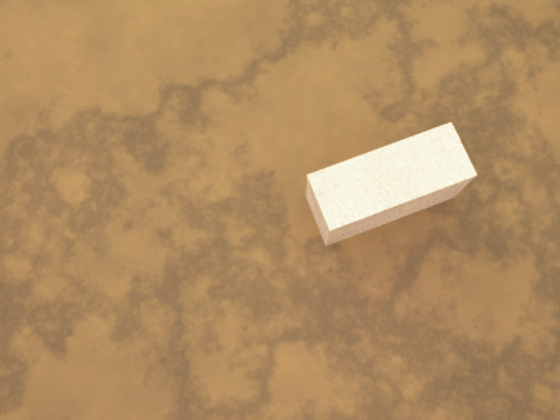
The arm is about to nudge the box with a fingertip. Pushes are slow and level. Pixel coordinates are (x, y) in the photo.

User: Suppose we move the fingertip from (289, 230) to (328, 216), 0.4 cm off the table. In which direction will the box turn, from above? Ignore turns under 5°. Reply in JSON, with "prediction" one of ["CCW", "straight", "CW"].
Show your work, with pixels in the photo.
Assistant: In the photo, it goes mostly right.
The center of mass is at (385, 187). Projected to the push's height, it's at (381, 195).
The push's line passes through the center of mass.
Pushing right, through the center of mass, slides it with almost no turn.
Answer: {"prediction": "straight"}
